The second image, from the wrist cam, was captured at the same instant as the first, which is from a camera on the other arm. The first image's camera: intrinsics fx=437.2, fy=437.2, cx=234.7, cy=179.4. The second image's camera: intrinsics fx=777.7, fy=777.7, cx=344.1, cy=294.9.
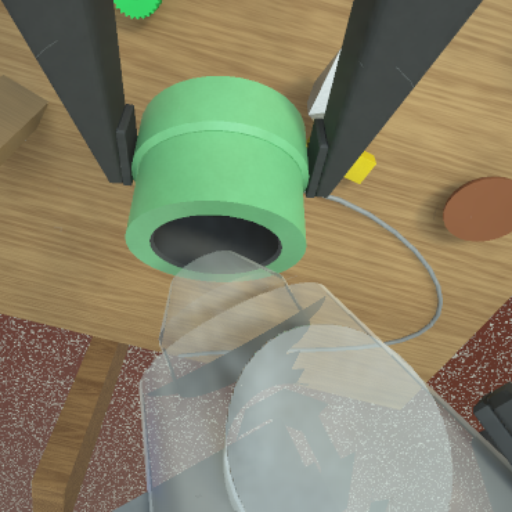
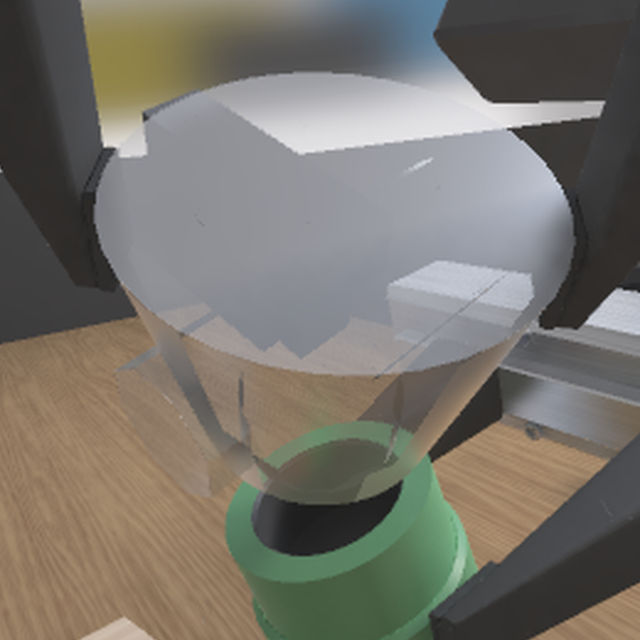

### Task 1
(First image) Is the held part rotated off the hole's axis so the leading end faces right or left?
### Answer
Left
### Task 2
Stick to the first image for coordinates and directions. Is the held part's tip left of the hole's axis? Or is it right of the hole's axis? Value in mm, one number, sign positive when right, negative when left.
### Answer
-2
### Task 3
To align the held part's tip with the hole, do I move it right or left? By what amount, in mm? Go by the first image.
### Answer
Right, 2 mm
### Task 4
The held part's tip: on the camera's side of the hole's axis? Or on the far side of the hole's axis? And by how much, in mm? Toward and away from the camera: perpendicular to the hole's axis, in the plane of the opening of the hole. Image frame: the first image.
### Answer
Camera's side, 2 mm
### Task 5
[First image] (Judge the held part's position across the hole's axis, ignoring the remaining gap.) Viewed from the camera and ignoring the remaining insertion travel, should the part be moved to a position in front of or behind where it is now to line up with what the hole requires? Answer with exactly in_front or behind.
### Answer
behind
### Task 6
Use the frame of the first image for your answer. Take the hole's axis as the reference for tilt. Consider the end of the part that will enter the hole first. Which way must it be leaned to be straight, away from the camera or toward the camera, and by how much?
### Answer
Toward the camera, 5°
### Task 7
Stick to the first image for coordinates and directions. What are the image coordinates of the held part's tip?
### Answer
(205, 273)
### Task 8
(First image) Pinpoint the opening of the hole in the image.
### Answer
(215, 248)
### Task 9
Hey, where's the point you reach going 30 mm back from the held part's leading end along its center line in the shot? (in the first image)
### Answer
(285, 439)
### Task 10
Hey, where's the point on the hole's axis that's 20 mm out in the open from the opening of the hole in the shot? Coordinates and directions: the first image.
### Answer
(209, 353)
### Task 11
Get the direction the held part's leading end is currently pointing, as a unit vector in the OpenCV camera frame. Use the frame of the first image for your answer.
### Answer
[-0.44, -0.71, 0.54]
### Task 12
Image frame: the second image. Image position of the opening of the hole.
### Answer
(326, 492)
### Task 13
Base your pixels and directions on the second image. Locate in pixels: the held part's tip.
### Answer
(315, 453)
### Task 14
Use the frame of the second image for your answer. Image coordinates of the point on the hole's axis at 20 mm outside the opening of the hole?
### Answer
(284, 397)
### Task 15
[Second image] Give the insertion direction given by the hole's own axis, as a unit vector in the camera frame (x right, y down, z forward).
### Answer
[0.31, 0.84, 0.44]
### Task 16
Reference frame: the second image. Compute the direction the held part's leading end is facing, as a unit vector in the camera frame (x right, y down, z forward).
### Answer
[-0.07, 0.70, 0.71]
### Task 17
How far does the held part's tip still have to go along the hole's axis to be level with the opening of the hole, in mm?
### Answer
6 mm
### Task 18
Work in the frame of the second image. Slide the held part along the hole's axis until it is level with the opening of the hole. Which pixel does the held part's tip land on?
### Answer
(328, 481)
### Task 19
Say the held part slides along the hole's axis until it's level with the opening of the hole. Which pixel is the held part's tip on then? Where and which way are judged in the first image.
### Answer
(207, 243)
